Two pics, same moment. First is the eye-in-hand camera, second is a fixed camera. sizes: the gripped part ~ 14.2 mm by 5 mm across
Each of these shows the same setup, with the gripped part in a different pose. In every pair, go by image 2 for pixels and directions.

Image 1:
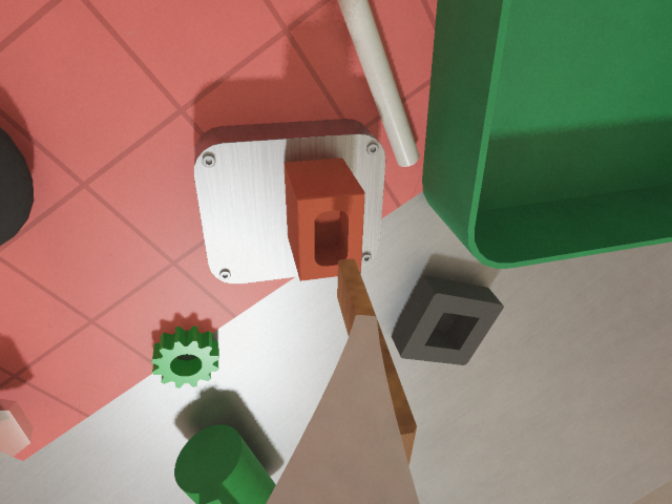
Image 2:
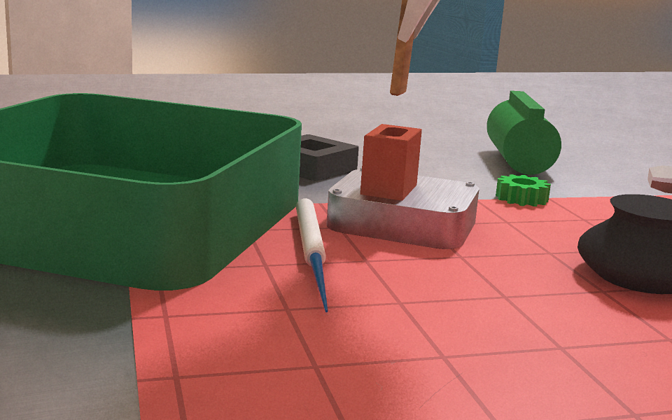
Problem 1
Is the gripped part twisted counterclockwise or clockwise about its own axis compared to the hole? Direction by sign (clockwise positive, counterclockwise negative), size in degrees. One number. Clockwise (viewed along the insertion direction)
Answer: 0
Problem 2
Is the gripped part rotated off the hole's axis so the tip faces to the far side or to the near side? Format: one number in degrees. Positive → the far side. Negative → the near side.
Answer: -2
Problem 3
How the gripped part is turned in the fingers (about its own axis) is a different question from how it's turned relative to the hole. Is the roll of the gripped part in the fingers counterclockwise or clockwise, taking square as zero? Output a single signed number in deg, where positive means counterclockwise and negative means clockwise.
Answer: 0
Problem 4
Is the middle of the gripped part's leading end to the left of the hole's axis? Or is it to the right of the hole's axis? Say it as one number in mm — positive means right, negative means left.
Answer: +0.4
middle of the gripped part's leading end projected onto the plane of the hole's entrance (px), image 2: [394, 131]
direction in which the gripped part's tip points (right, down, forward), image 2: [-0.11, 0.95, 0.28]

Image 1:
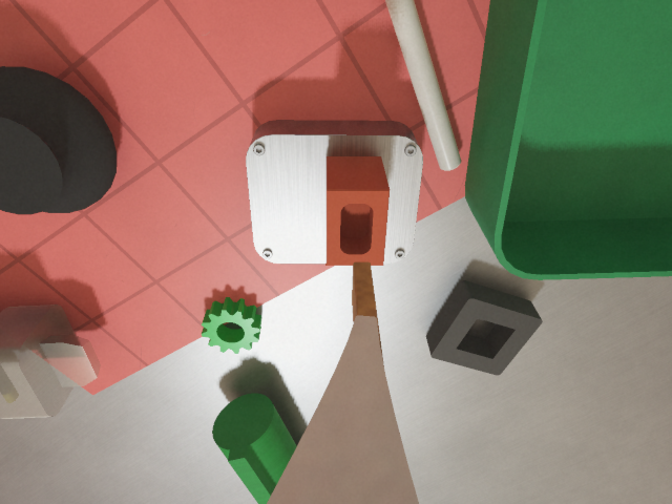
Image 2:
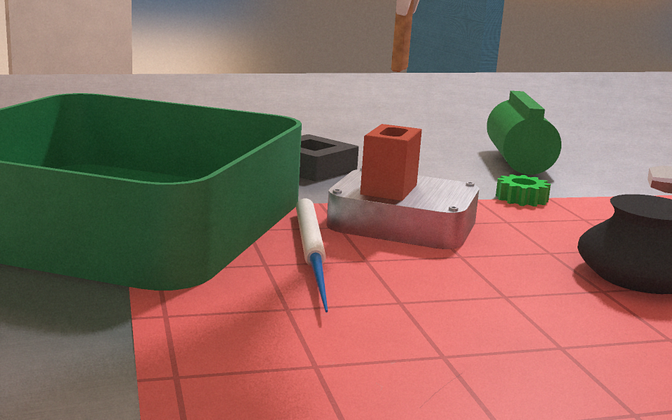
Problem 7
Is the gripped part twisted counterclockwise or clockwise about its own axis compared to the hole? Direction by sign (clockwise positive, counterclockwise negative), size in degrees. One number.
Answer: 0
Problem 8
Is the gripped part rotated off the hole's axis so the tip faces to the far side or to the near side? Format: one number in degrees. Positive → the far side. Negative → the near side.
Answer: 0
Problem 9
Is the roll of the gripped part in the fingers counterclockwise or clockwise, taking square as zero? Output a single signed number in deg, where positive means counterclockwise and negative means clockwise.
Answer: 0
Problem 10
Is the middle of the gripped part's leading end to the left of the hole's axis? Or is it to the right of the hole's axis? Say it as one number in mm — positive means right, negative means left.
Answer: +0.2
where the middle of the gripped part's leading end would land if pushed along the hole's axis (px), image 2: [394, 132]
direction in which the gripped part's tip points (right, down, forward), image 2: [-0.06, 0.95, 0.31]

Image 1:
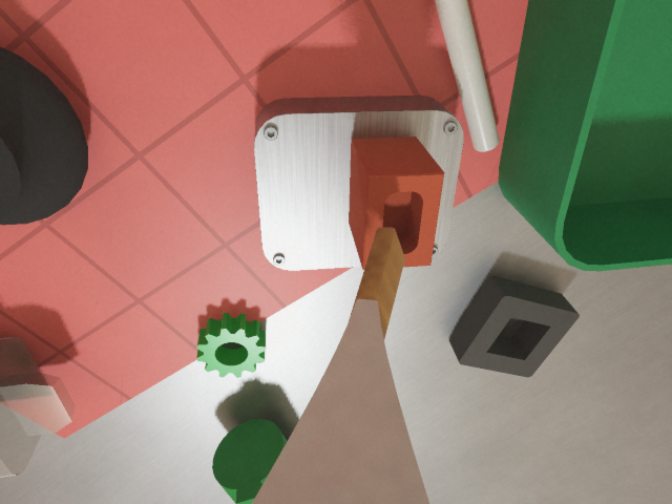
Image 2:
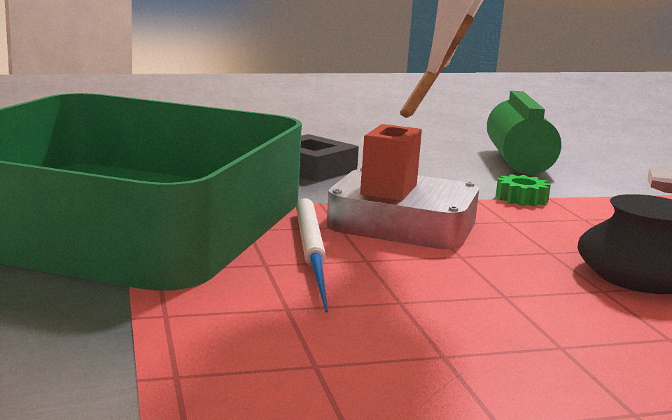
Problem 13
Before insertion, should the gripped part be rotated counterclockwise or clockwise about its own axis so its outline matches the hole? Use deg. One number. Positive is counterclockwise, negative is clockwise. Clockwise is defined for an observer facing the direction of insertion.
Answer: -17
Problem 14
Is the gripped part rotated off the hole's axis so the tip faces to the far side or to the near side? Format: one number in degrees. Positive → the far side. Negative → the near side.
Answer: -21
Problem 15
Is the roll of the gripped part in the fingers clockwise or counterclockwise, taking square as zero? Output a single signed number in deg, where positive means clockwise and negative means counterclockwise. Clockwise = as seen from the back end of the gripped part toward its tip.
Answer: -12
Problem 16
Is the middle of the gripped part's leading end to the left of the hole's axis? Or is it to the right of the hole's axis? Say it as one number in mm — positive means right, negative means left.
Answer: +4.6
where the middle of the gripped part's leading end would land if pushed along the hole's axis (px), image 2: [403, 133]
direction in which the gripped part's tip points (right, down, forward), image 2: [-0.54, 0.84, -0.01]

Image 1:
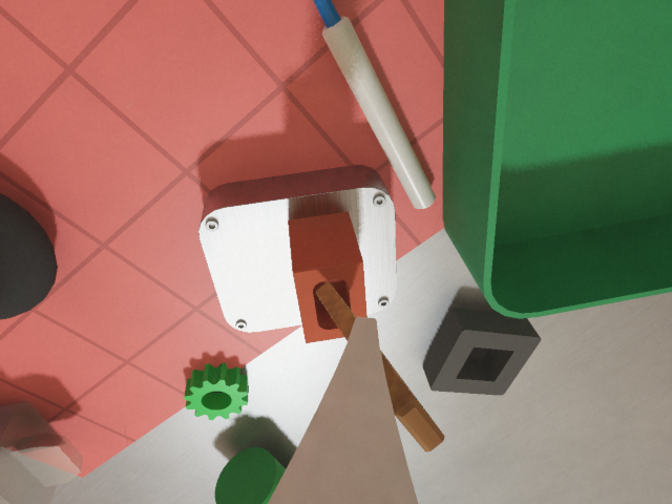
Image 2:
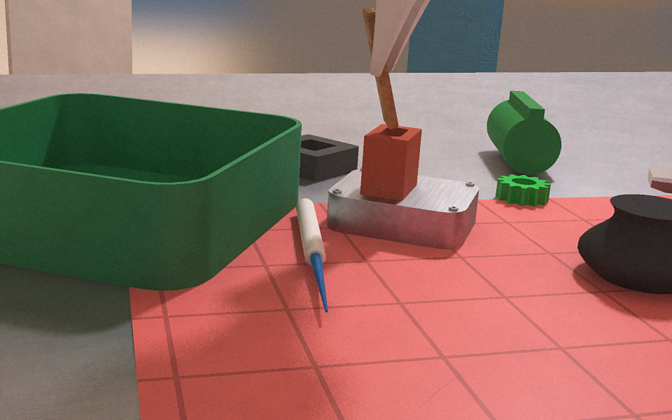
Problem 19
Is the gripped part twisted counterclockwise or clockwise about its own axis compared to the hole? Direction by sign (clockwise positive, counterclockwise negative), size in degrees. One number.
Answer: -25
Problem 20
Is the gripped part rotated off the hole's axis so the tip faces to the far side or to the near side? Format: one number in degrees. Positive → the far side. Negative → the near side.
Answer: +9
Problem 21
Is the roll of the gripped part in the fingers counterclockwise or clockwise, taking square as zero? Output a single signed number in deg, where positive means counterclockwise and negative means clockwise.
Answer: +30
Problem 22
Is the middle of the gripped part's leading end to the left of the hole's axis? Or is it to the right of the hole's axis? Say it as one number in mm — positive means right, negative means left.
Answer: -1.4
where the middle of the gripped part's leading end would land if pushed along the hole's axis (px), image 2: [390, 133]
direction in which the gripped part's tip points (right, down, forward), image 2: [0.21, 0.88, 0.42]
